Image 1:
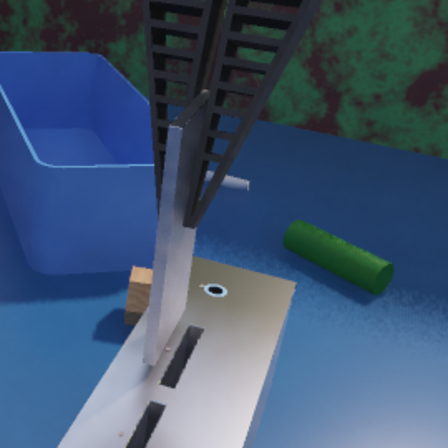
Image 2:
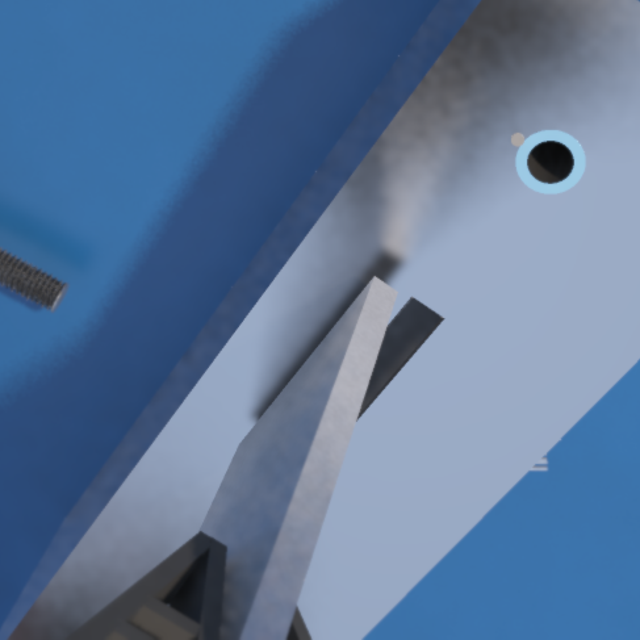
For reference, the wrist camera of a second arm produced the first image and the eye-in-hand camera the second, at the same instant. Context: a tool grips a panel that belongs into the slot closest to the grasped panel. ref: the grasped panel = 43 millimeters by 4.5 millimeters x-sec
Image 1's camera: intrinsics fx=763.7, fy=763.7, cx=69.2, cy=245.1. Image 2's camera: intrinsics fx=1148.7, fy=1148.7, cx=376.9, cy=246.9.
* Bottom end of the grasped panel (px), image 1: (165, 334)
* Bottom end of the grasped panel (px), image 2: (314, 371)
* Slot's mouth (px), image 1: (182, 354)
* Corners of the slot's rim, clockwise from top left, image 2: (412, 299), (441, 318), (299, 484), (272, 468)
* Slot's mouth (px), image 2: (352, 397)
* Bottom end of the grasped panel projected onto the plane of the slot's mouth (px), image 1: (163, 343)
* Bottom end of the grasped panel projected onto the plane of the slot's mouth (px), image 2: (319, 357)
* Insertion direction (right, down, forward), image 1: [-0.07, 0.88, 0.47]
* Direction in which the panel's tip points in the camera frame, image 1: [-0.04, 0.87, 0.49]
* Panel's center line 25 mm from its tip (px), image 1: (171, 281)
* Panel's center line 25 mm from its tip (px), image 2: (276, 465)

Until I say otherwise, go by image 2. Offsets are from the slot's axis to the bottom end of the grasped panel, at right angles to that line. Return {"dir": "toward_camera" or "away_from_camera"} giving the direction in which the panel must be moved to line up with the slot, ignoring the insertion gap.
{"dir": "away_from_camera"}

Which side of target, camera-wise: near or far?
Near.

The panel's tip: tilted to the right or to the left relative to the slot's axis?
Right

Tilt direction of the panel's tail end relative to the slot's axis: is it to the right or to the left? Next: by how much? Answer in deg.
Left, 2°
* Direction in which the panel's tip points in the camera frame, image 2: [0.17, -0.45, 0.87]
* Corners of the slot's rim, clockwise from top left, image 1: (190, 324), (204, 328), (174, 388), (159, 383)

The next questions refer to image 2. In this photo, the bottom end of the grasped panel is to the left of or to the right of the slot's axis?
Left

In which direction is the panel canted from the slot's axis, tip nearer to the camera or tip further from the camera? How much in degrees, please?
Nearer, 1°

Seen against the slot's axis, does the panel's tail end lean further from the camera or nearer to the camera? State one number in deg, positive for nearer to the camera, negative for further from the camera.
-1

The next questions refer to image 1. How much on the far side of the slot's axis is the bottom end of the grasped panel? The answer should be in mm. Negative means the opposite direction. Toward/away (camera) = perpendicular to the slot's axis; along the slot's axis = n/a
4.7
